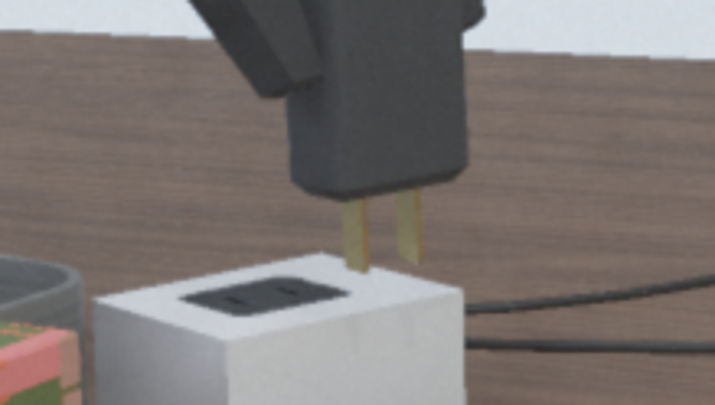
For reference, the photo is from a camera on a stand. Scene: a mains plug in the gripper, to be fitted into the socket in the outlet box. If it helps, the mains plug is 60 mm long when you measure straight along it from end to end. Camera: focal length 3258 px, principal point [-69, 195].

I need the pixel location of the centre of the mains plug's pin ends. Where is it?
[384, 266]
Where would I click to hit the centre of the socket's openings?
[263, 295]
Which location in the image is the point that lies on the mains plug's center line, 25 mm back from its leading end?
[377, 138]
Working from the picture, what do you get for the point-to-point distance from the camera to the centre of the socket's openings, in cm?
65.4 cm
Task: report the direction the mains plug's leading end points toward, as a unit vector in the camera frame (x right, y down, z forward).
[0.08, 0.98, 0.19]
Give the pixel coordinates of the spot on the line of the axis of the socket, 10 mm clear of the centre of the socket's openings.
[262, 246]
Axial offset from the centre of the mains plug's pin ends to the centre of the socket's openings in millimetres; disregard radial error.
10.4 mm
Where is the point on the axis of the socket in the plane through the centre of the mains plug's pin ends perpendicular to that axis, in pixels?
[262, 244]
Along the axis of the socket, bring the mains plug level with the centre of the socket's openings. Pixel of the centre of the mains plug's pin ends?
[385, 318]
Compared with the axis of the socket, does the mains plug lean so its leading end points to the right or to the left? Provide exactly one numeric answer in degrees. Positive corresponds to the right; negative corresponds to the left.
2
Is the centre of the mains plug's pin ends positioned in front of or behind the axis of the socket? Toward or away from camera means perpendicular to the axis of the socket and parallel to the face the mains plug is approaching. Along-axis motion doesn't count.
in front
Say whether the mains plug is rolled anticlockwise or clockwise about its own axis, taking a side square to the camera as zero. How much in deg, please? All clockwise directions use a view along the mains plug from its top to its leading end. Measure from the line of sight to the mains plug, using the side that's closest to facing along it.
anticlockwise, 36 deg
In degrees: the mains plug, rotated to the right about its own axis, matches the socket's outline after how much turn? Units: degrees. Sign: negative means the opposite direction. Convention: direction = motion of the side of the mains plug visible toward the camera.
3
